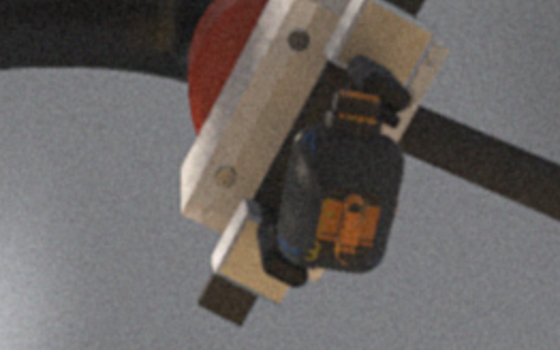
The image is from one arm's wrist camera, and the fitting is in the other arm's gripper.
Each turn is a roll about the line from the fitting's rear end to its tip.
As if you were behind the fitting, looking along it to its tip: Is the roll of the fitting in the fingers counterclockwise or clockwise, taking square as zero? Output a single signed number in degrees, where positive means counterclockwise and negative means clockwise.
-19
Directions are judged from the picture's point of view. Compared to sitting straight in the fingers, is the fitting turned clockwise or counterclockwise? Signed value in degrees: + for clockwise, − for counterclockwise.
-19
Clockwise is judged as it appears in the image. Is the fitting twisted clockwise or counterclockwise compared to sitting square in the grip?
counterclockwise
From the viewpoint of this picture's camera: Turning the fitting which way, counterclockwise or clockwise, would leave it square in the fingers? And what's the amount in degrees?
clockwise, 19 degrees
